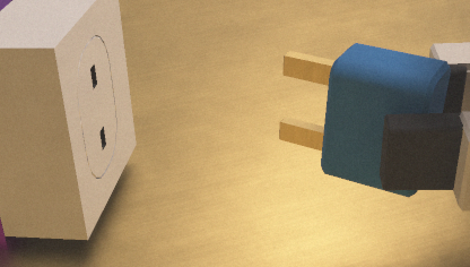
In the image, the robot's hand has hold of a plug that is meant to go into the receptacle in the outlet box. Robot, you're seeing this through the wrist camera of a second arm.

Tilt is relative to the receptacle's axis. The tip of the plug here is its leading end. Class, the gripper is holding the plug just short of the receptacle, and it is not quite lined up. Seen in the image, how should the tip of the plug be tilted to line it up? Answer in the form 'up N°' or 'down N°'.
down 12°
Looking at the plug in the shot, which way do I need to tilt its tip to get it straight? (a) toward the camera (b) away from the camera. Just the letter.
a
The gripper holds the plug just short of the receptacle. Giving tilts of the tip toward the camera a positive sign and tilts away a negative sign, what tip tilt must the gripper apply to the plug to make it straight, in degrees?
+17°
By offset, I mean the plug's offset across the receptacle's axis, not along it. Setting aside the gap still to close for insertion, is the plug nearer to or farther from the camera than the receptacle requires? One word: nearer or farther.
nearer
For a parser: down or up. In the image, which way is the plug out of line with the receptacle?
up
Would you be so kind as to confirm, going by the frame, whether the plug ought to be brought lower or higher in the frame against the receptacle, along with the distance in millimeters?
Lower, 4.5 mm
